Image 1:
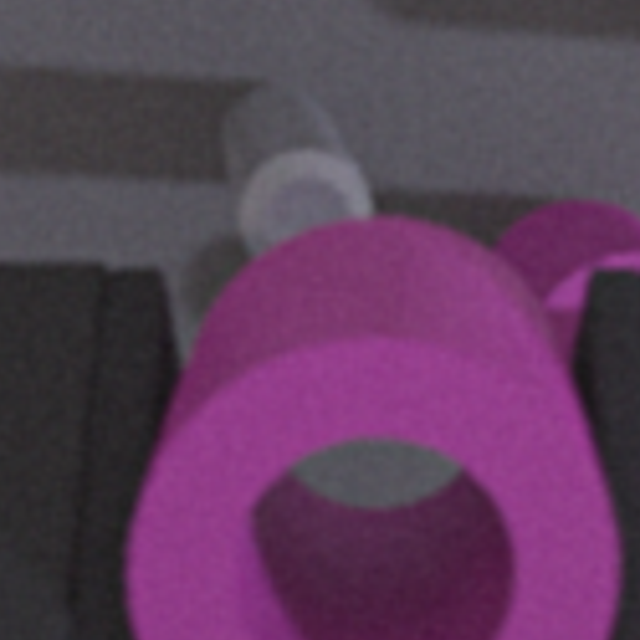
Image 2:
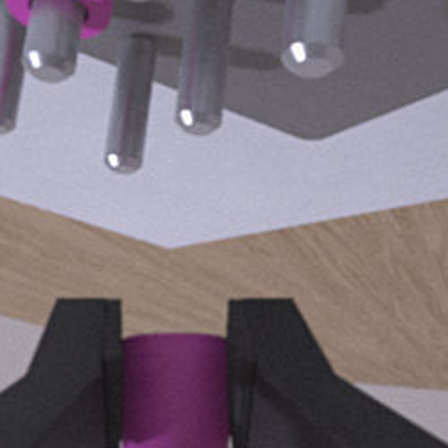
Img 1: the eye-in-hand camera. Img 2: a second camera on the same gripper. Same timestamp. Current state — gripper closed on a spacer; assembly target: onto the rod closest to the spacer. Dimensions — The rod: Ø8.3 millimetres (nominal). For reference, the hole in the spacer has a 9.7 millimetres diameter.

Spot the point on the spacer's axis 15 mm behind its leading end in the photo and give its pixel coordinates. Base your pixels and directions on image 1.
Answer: [375, 533]
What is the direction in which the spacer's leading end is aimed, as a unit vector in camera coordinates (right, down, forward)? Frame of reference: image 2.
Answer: [0.00, -0.97, 0.24]
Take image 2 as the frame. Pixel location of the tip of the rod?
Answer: [197, 129]
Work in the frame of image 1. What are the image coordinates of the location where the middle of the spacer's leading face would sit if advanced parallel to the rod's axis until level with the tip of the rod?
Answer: [307, 219]
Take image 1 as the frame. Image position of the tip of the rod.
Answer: [307, 219]
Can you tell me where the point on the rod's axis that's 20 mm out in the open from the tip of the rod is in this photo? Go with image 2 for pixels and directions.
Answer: [184, 240]
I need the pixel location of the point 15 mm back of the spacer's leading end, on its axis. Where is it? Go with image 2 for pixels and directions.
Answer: [175, 435]
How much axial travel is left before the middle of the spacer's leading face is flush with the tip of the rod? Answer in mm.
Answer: 36 mm
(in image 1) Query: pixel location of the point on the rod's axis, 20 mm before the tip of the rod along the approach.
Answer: [339, 304]
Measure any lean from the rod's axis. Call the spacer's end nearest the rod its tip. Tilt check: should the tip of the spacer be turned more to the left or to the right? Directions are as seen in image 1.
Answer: left
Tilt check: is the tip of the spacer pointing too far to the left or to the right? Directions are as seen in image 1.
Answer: right
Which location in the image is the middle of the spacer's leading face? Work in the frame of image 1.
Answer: [376, 401]
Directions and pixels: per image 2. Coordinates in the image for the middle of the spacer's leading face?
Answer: [174, 338]
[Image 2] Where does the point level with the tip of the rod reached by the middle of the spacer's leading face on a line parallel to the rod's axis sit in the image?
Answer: [197, 129]
